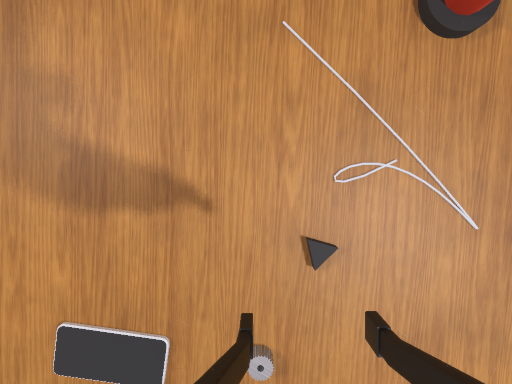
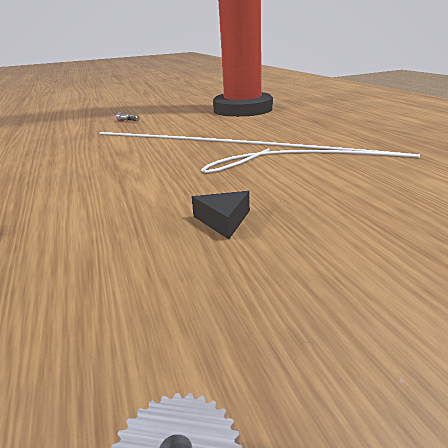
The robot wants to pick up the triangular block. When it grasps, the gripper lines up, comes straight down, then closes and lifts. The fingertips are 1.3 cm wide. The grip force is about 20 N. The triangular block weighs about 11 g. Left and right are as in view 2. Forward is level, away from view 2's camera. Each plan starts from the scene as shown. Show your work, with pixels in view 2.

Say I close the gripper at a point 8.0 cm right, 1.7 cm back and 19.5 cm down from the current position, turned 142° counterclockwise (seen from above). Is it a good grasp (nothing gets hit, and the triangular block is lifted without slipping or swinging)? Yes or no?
Open fingertips: (216, 221) and (314, 228)
Their height above the table: 0.9 cm
Way in: a finger hits the triangular block at (215, 210).
Answer: No

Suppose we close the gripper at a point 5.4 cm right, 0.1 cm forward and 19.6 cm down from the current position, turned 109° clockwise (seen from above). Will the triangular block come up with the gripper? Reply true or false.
Open fingertips: (219, 195) and (226, 237)
Their height above the table: 0.8 cm
Way in: clear.
The fingers overlap it by 0.8 cm from their tips.
Width at the pads: 3.6 cm
Once gripped, the pads press on it head-on.
Weight: about 11 g
Center of mass: (223, 211), 0.5 cm horizontally from the middle of where it's gripped
The pads can hold that.
Answer: true
